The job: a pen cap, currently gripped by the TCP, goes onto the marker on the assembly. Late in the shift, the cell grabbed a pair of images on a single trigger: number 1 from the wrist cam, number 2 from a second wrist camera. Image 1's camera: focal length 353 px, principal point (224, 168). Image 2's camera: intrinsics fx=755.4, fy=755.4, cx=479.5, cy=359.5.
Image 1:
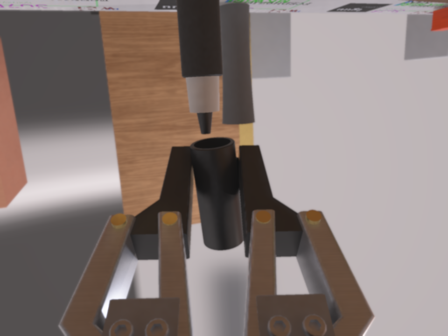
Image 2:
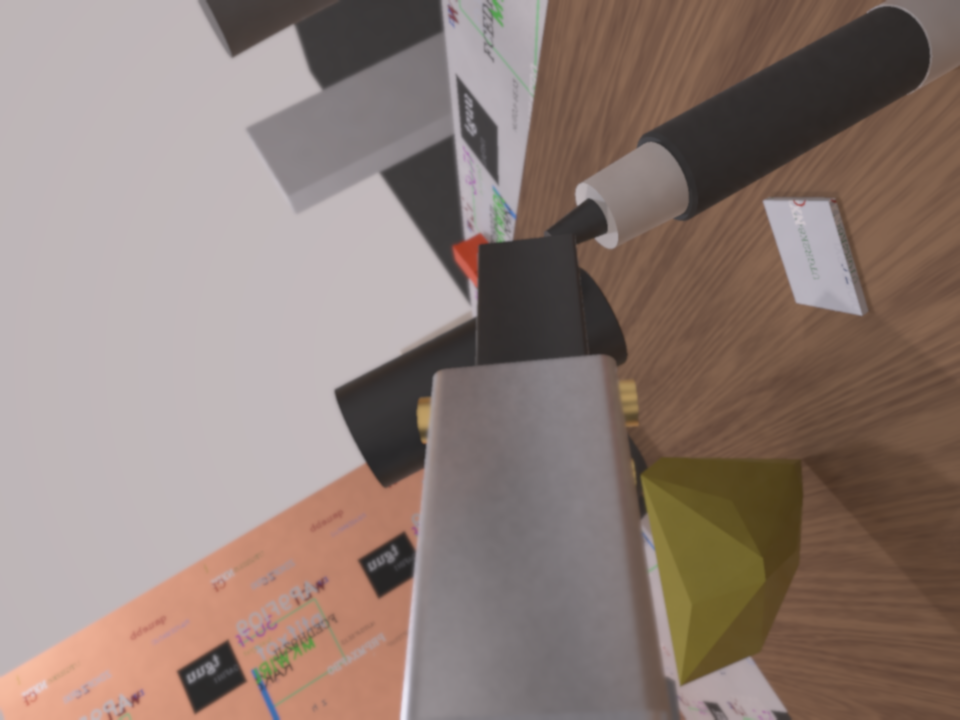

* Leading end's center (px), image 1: (212, 142)
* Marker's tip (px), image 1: (205, 133)
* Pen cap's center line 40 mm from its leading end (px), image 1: (223, 237)
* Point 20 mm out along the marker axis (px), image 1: (208, 180)
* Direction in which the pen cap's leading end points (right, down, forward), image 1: [-0.11, -0.94, -0.34]
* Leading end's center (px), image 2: (600, 314)
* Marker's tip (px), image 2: (550, 242)
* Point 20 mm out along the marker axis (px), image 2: (444, 301)
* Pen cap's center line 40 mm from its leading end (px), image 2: (366, 435)
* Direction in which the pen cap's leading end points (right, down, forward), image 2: [0.89, -0.46, 0.06]
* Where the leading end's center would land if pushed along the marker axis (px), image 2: (607, 309)
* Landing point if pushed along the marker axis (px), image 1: (211, 139)
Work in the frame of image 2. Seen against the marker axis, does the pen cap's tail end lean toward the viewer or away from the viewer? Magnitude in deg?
Away, 6.5°
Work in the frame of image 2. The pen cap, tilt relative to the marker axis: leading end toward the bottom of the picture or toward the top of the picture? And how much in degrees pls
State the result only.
Down, 2.5°
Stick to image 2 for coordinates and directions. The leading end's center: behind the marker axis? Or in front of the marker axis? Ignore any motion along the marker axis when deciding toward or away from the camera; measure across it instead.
In front
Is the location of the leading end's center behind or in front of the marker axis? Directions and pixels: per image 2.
In front
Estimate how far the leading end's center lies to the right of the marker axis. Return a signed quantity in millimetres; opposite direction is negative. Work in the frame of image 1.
2.2
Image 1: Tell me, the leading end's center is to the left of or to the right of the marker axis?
Right
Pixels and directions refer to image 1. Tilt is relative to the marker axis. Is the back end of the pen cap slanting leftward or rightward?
It slants rightward.
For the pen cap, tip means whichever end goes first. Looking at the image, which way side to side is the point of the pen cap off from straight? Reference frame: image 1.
Left
